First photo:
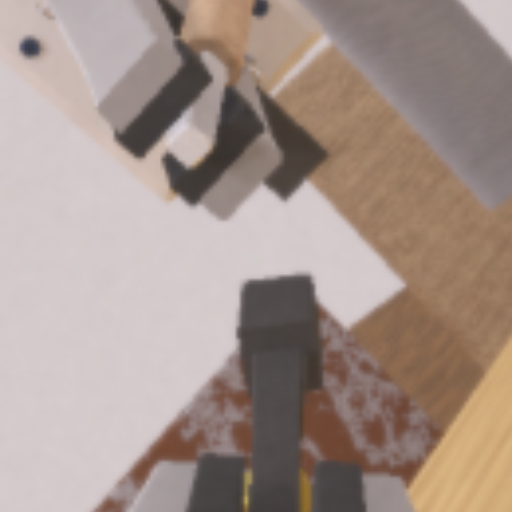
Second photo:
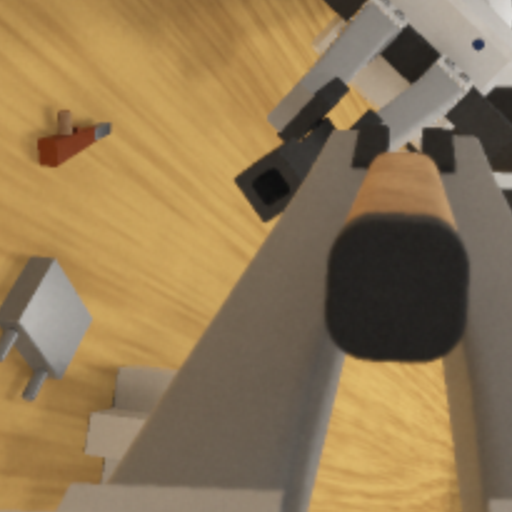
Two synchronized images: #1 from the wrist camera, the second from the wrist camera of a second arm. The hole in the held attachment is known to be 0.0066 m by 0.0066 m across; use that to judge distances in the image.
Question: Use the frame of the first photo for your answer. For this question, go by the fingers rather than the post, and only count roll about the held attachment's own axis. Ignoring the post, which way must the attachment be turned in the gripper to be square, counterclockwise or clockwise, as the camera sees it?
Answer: It must be turned clockwise in the gripper.

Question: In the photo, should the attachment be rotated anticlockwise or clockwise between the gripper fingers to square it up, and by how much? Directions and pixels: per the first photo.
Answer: It should be rotated 12.1° clockwise between the fingers.

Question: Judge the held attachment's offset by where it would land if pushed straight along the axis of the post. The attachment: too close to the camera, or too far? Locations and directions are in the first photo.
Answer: Too far

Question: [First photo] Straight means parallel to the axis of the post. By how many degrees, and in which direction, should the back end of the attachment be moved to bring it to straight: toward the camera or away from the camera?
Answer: 5.4°, away from the camera

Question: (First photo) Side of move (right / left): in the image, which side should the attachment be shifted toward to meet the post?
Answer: Left
